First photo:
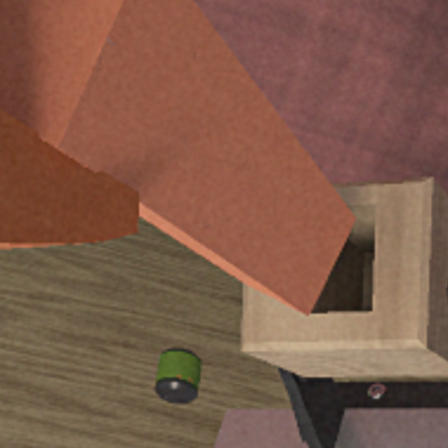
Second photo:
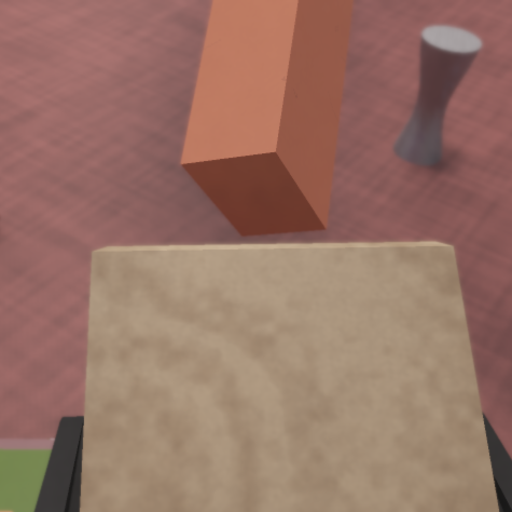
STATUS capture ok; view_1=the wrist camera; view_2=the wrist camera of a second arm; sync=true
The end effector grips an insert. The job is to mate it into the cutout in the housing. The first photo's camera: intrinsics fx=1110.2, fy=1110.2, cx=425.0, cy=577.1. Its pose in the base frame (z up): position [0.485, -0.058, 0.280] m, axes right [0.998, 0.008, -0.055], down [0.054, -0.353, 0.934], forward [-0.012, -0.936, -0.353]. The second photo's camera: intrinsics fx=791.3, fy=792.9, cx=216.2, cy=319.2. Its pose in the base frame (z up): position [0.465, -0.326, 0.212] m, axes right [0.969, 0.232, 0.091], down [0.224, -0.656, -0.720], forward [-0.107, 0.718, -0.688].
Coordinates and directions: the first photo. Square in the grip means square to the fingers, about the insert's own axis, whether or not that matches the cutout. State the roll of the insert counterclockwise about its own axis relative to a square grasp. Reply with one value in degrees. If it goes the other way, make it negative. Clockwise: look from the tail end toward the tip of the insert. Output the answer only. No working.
-25.5
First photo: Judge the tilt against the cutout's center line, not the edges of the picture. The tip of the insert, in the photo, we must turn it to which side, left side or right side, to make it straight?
right
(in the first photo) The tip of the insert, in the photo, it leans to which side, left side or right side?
left
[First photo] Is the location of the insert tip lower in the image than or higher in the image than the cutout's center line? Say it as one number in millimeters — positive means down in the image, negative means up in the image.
2.4
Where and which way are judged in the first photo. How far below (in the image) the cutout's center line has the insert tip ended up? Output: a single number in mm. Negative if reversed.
2.4
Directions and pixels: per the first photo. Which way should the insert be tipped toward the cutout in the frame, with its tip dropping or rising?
dropping
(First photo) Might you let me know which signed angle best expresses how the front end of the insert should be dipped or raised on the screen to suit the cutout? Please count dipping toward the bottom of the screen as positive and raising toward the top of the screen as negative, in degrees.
+4.1°
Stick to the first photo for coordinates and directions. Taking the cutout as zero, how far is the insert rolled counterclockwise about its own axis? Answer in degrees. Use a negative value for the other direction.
-26.1
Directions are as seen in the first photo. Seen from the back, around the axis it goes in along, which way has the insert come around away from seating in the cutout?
Clockwise
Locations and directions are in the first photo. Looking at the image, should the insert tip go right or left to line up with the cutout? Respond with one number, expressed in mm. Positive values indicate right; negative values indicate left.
2.0
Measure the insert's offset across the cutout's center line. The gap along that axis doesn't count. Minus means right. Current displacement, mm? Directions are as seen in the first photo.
2.0 mm
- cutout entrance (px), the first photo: (339, 259)
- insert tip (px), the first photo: (301, 251)
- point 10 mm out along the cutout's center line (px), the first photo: (321, 245)
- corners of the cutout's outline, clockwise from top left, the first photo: (307, 207), (376, 203), (372, 311), (304, 313)
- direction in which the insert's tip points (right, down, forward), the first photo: [0.11, -0.09, 0.99]
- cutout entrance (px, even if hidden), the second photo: (275, 305)
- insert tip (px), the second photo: (256, 198)
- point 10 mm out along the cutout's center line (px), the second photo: (271, 241)
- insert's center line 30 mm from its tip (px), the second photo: (283, 27)
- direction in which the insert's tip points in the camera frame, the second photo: [-0.15, 0.92, -0.35]
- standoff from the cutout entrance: 15.4 mm
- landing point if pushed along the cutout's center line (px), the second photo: (262, 297)
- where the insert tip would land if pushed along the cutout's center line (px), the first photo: (330, 271)
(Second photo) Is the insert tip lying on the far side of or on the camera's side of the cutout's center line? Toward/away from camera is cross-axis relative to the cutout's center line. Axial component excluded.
camera's side
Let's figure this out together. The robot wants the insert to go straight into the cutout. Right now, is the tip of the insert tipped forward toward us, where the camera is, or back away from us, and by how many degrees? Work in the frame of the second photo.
Back away from us, 2.8 degrees.
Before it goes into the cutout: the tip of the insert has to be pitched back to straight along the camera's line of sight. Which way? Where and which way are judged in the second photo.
Toward the lens
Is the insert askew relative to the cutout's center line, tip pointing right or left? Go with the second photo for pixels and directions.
left
